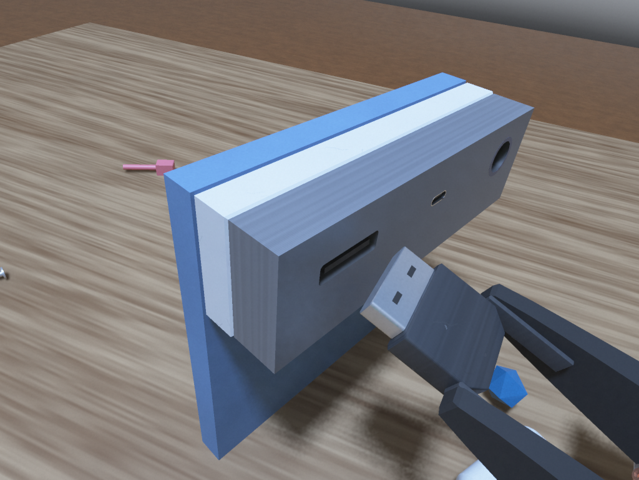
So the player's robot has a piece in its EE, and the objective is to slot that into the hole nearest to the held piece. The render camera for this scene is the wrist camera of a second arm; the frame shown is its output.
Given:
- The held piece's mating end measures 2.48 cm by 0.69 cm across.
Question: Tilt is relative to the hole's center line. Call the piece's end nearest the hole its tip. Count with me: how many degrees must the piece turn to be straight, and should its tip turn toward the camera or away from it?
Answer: 30 degrees, away from the camera.
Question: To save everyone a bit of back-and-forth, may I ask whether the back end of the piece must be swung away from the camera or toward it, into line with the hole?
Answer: Toward
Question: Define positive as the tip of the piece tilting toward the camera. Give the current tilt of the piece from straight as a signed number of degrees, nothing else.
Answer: 30
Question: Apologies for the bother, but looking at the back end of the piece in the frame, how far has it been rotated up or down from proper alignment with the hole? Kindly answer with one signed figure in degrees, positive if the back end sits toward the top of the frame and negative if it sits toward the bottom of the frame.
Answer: -6°
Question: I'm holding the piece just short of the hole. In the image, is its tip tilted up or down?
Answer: Up
